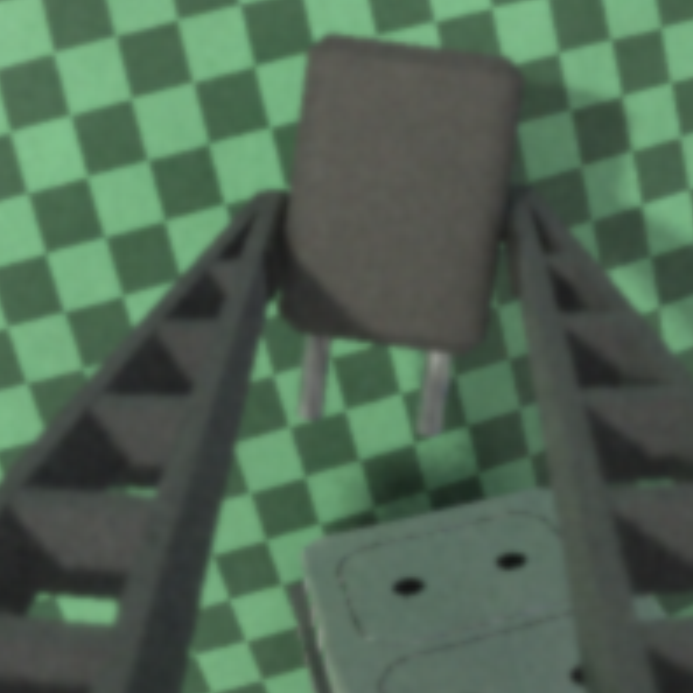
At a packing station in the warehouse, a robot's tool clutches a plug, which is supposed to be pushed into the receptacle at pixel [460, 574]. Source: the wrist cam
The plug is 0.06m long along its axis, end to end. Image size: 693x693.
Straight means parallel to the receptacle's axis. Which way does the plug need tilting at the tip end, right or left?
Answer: Right
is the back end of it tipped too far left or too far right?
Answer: right
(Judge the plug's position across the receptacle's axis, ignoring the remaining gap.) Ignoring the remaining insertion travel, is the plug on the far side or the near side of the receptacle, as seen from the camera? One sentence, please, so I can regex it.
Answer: It is on the near side.
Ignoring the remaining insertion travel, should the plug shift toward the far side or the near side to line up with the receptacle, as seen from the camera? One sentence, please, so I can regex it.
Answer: It should shift toward the far side.
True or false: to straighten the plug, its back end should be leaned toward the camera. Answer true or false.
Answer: true
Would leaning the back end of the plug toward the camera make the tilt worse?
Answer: No
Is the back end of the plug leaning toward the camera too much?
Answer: No
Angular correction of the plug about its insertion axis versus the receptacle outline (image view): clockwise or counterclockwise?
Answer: counterclockwise
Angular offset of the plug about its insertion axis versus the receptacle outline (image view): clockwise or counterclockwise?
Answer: clockwise
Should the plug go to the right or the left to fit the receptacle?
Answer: It should go to the right.
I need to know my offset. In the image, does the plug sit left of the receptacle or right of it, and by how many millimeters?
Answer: Left of it, 12 mm
